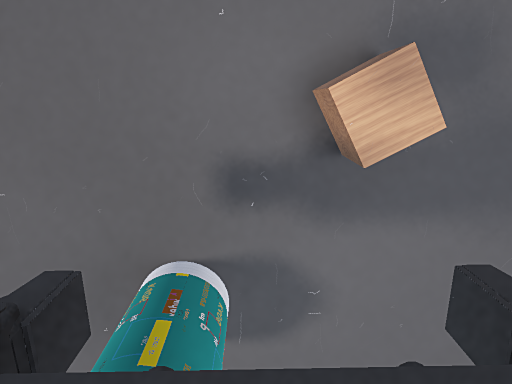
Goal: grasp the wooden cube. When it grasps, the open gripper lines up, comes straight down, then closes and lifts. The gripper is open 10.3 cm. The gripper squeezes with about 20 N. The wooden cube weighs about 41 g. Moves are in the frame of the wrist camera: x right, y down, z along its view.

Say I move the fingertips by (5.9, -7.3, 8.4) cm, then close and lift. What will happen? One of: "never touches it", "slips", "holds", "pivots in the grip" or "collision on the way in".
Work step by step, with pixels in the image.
Open fingertips: (277, 112) and (469, 111)
Their height above the table: 1.3 cm
Way in: clear.
The fingers overlap it by 2.8 cm from their tips.
Width at the pads: 5.3 cm
Once gripped, the pads press on it about 5° from head-on.
Weight: about 41 g
Center of mass: (372, 107), 0.3 cm horizontally from the middle of where it's gripped
The pads can hold that.
Answer: holds
